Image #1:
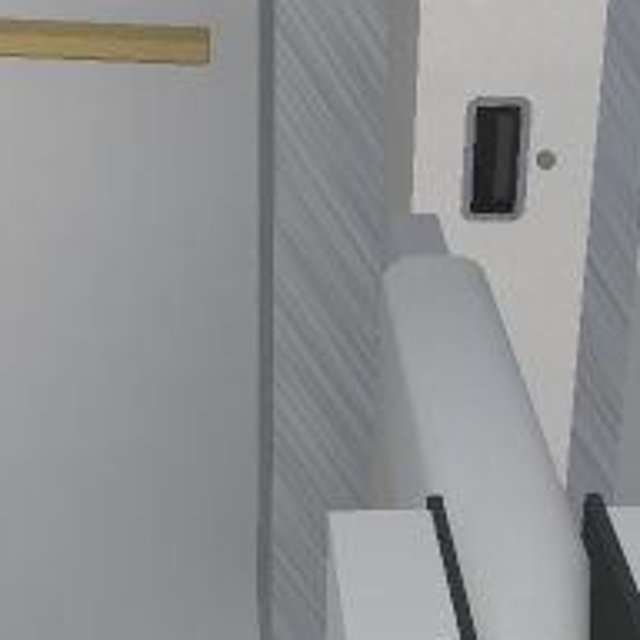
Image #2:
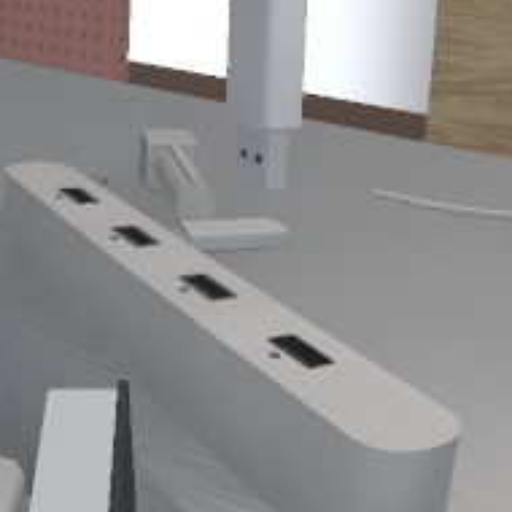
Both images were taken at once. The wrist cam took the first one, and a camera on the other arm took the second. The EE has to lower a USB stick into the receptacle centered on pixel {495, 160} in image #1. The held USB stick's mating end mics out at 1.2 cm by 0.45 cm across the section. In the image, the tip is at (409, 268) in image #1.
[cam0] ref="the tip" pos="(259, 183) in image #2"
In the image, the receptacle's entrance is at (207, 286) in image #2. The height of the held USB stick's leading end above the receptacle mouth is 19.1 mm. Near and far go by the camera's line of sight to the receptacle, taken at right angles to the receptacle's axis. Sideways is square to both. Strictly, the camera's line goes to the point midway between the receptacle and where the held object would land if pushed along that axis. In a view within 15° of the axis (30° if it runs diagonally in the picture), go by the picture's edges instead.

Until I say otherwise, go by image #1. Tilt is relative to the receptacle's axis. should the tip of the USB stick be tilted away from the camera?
yes
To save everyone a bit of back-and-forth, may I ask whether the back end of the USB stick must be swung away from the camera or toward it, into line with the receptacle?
Toward
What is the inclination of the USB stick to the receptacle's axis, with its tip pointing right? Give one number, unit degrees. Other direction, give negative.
+1
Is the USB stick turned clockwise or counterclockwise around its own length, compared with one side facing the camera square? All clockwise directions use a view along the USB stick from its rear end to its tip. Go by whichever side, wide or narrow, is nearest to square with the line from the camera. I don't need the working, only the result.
clockwise
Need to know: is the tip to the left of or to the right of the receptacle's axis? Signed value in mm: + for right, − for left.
-12
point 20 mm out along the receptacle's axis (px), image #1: (538, 249)
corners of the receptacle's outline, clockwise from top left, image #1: (476, 106), (522, 105), (515, 212), (470, 213)
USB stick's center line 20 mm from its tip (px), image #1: (444, 395)
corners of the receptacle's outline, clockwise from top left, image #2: (181, 277), (202, 274), (234, 296), (212, 299)
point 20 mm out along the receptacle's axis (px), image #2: (213, 187)
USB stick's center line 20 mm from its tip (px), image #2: (264, 81)
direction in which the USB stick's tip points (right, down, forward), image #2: [-0.03, 0.99, 0.15]
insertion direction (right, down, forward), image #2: [-0.05, 0.98, 0.18]
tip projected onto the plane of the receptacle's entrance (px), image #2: (252, 275)
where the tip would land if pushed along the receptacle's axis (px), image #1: (384, 181)
